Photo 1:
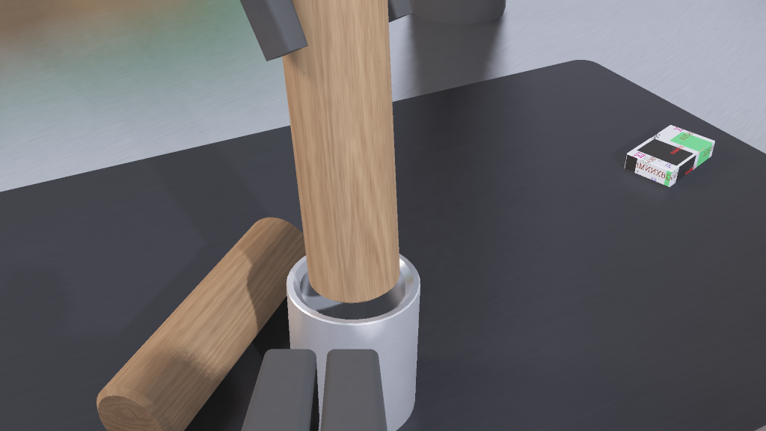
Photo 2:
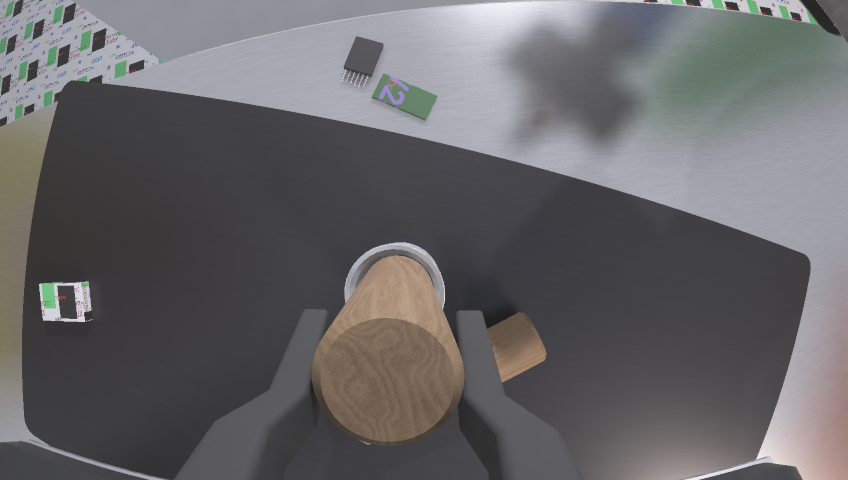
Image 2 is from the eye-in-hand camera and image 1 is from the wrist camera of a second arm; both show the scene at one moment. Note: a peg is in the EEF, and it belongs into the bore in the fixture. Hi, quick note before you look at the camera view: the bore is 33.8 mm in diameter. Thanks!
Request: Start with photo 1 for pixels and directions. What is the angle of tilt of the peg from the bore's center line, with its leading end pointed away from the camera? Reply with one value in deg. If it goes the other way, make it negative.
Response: -0.4
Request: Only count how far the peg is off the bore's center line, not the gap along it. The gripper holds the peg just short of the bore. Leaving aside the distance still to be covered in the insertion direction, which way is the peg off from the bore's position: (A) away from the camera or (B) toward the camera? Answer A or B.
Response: B
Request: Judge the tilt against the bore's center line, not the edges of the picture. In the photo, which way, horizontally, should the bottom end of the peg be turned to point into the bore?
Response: Left
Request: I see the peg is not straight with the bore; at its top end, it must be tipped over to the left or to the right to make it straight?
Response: It must be tipped to the right.
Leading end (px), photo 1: [354, 278]
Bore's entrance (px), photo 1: [353, 280]
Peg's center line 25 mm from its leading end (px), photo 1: [349, 210]
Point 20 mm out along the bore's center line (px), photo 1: [352, 227]
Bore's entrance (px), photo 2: [394, 294]
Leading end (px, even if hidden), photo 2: [397, 289]
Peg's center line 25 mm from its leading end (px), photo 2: [396, 301]
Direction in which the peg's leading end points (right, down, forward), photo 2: [-0.04, -0.05, 1.00]
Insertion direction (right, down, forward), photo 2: [0.00, -0.01, 1.00]
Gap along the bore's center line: 2.9 mm
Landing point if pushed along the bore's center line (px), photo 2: [397, 288]
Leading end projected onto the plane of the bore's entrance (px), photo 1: [354, 285]
